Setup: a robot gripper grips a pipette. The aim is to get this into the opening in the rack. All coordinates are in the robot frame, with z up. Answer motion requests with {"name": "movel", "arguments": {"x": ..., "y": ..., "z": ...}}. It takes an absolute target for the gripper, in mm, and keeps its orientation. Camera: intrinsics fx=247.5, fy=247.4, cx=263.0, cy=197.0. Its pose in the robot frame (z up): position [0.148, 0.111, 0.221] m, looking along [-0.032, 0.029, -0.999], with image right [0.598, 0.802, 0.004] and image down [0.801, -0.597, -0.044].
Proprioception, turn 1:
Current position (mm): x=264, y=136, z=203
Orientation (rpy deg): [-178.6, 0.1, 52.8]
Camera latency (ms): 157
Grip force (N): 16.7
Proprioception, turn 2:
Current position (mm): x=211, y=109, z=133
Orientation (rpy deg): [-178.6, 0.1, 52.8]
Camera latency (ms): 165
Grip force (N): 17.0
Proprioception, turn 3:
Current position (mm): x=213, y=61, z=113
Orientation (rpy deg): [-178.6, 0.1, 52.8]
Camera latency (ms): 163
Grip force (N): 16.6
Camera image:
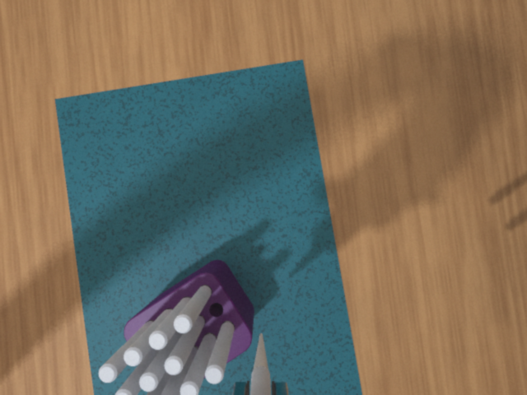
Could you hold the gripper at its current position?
{"name": "movel", "arguments": {"x": 213, "y": 61, "z": 113}}
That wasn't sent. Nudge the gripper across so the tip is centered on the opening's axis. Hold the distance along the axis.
{"name": "movel", "arguments": {"x": 184, "y": 44, "z": 113}}
